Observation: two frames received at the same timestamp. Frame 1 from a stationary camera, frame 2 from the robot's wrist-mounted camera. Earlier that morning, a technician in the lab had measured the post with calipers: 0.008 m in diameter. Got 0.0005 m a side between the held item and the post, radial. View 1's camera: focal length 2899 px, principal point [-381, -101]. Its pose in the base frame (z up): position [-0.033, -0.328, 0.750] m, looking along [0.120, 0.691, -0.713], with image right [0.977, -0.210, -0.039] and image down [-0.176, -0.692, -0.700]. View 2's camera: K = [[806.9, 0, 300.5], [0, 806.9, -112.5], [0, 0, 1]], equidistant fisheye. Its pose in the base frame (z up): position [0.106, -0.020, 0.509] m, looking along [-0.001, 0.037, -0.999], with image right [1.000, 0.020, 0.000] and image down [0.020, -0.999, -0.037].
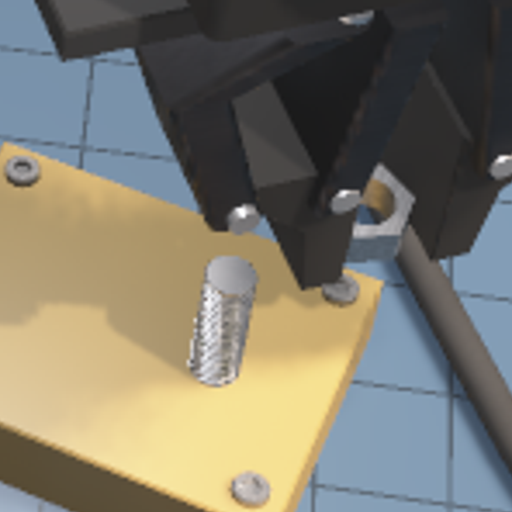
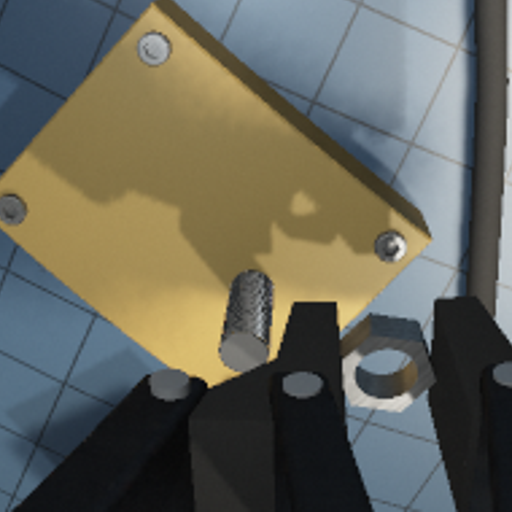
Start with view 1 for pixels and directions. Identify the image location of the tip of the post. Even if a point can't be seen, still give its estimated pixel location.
[231, 274]
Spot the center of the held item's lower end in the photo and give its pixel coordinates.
[360, 228]
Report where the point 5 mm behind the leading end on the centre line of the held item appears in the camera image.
[364, 208]
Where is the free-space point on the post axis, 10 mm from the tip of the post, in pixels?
[238, 233]
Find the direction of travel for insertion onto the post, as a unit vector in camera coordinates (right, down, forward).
[0.04, 0.70, 0.71]
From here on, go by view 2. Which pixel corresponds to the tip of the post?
[243, 353]
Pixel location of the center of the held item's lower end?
[383, 350]
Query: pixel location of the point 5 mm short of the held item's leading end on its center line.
[385, 368]
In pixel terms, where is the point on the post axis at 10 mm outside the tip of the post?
[239, 388]
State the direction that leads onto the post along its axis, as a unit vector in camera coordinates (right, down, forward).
[0.00, 0.04, 1.00]
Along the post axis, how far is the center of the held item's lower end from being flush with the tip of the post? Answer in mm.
2 mm
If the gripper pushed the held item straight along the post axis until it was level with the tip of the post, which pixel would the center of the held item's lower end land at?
[382, 343]
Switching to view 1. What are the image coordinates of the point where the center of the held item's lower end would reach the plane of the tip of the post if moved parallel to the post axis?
[358, 237]
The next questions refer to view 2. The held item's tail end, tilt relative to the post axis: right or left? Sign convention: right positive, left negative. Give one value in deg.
-2.5
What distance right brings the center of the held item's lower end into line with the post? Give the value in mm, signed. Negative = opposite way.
-21
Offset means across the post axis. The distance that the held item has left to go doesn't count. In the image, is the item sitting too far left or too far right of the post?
Right
